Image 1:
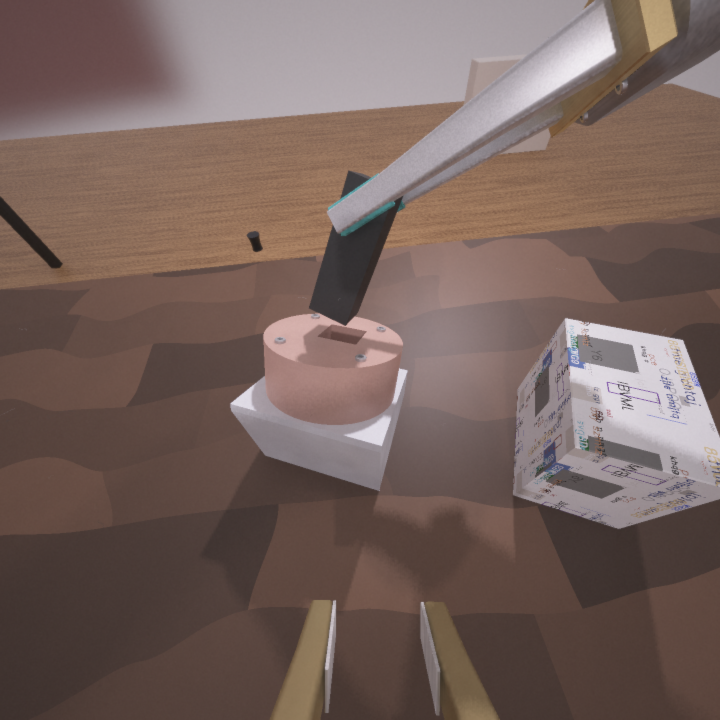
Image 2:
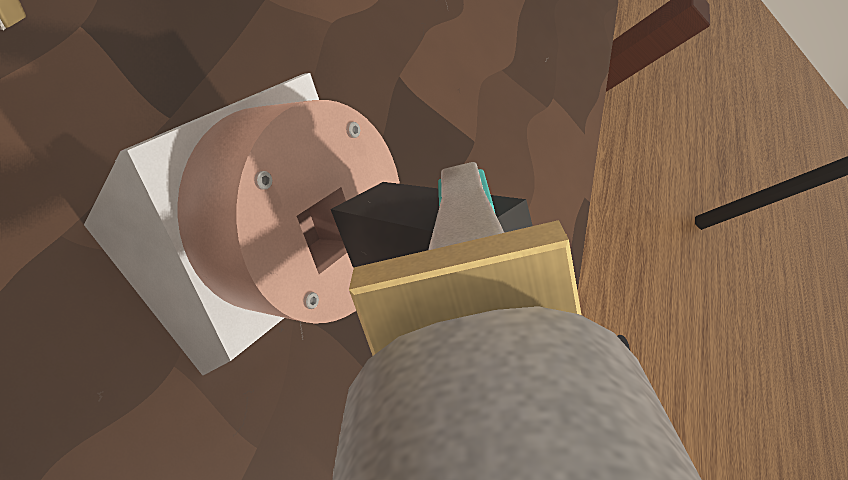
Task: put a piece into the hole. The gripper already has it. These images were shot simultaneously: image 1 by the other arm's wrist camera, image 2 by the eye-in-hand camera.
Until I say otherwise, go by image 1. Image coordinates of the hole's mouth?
(343, 333)

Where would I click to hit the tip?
(334, 310)

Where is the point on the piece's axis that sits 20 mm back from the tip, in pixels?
(345, 279)

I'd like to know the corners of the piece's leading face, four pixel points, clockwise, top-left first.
(308, 308), (324, 297), (357, 312), (345, 326)

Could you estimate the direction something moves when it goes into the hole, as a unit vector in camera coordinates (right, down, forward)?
[-0.10, 0.89, 0.44]

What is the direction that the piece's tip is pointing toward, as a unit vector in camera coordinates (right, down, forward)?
[-0.34, 0.78, 0.53]

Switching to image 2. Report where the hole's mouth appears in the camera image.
(330, 230)

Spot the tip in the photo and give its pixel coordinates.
(368, 224)

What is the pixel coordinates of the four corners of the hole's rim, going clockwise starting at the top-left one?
(296, 215), (341, 186), (360, 242), (318, 274)

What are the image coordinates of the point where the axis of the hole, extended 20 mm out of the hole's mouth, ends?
(371, 233)

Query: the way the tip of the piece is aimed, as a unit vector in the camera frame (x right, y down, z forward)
[-0.60, -0.14, 0.79]

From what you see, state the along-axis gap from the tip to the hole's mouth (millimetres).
13.0

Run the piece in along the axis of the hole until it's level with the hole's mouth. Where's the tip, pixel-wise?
(342, 222)

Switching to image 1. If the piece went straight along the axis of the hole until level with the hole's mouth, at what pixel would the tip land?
(333, 331)

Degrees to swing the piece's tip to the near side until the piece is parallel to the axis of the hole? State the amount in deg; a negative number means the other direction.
8

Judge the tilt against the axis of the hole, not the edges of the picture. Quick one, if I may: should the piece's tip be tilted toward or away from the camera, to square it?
Toward

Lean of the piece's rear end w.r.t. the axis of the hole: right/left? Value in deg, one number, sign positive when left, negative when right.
-14

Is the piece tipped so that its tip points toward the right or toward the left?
Its tip points toward the left.

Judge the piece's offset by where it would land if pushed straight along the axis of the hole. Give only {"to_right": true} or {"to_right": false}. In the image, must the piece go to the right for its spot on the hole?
{"to_right": true}

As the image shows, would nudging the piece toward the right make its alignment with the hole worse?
No

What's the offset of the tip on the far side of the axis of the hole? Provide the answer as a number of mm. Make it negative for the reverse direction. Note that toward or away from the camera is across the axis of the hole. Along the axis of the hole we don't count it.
2.4

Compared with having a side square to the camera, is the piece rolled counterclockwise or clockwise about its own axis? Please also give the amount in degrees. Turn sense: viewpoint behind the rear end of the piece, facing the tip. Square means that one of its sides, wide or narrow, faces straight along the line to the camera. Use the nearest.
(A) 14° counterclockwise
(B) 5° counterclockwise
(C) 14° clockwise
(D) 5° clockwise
C

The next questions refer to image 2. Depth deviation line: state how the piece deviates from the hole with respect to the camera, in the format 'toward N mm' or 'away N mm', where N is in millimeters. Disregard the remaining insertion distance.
away 5.8 mm
